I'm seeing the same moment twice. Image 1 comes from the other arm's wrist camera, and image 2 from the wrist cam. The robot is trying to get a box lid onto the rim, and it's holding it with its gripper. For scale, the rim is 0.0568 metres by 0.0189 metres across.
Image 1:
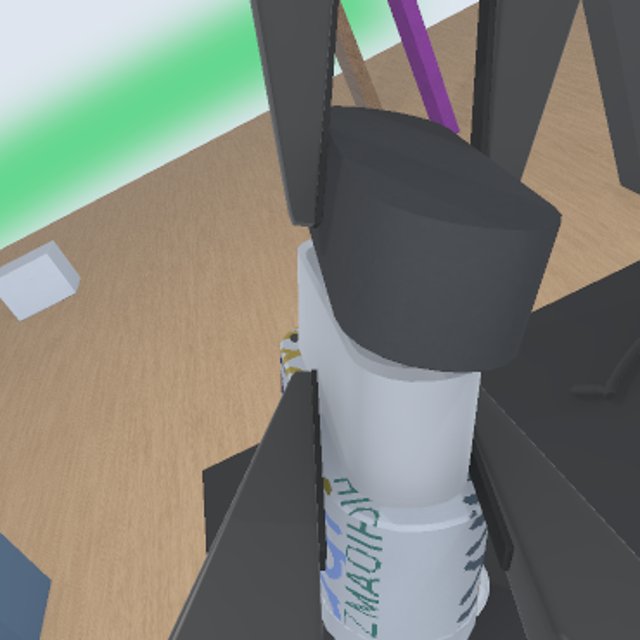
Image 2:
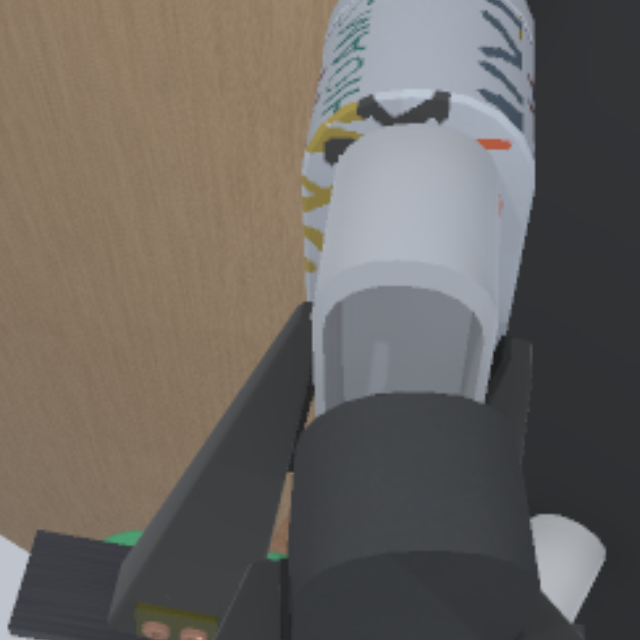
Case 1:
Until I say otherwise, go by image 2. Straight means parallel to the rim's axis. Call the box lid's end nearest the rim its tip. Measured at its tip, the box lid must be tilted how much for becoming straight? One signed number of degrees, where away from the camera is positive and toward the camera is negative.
+3°

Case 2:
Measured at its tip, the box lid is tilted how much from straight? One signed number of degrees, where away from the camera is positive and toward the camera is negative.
-3°

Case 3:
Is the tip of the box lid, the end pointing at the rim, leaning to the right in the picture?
No

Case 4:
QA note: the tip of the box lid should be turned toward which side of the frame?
Right

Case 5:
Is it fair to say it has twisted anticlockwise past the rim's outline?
No

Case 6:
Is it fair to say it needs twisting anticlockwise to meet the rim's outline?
Yes

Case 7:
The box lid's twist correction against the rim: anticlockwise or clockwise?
The twist correction is anticlockwise.

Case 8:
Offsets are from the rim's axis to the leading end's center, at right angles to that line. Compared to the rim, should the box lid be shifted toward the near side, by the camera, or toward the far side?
Toward the near side, 8.7 mm.

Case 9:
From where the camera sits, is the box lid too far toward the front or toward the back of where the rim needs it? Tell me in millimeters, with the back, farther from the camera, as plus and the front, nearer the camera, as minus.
+8.7 mm
